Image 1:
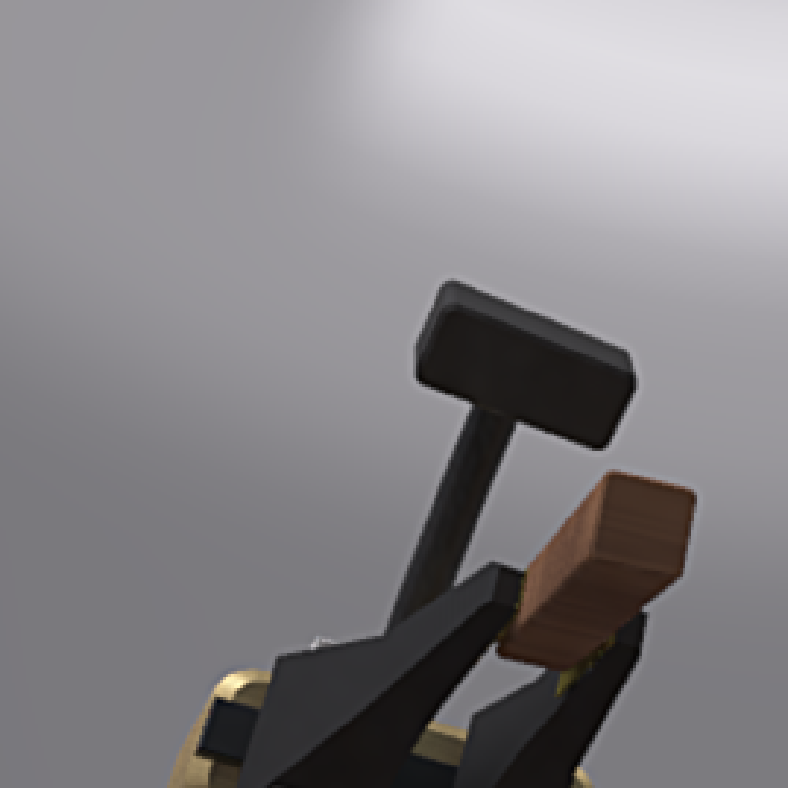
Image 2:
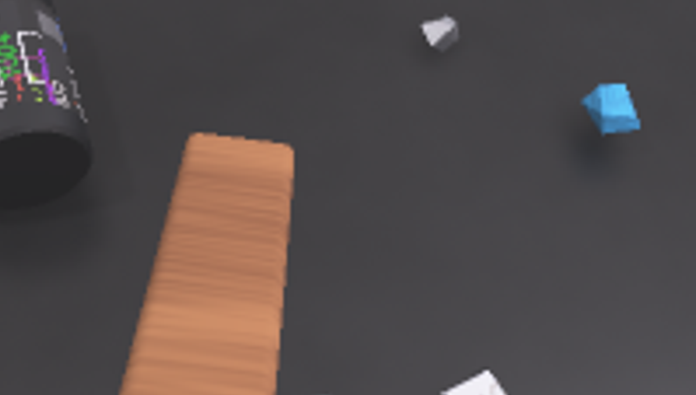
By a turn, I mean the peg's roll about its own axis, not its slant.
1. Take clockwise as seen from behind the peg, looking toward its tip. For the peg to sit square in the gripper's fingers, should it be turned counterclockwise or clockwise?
counterclockwise
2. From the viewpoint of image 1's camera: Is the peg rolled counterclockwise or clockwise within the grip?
counterclockwise
